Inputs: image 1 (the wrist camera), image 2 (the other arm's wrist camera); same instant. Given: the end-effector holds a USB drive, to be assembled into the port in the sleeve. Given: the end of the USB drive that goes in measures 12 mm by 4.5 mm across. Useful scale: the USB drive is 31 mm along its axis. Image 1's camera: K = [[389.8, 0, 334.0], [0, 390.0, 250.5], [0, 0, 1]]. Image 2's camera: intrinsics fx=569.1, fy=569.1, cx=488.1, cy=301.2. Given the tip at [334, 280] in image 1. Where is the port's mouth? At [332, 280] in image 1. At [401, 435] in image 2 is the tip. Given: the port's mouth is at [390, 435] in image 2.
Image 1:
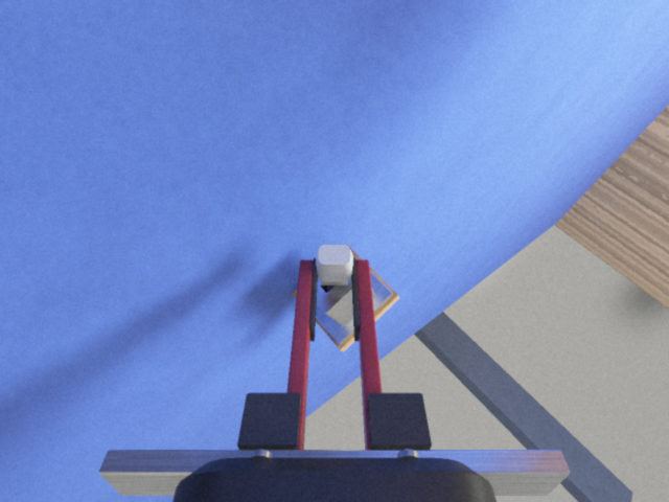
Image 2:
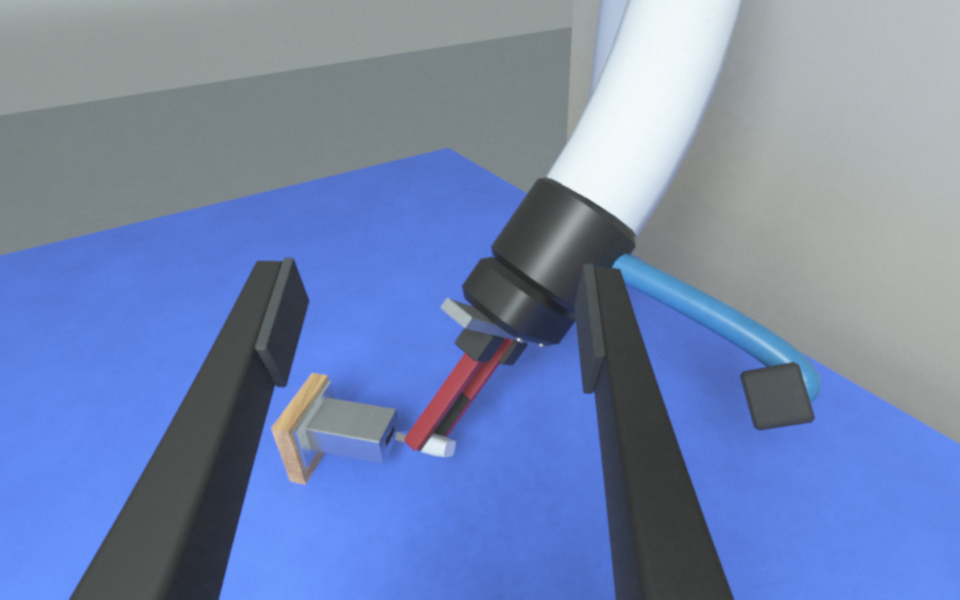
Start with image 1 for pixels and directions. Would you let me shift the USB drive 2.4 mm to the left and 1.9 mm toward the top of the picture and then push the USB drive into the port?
No. Tilt the USB drive's tail end 12 deg to the left and 3 deg toward the bottom of the picture, pivoting on its tip. Twist it 41 deg anticlockwise, as seen from its tail end. Then make that move, and push it straight in.
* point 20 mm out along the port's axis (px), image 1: [322, 268]
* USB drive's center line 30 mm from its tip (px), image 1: [334, 255]
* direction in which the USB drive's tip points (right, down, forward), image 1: [0.00, 0.38, 0.92]
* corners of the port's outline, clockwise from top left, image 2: [393, 424], [394, 430], [386, 447], [385, 441]
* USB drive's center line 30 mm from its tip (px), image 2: [447, 448]
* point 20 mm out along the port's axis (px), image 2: [423, 441]
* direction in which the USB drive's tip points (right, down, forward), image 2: [-0.90, -0.14, 0.42]
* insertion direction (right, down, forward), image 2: [-0.97, -0.11, 0.22]
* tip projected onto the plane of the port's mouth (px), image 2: [389, 432]
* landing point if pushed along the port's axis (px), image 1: [337, 284]
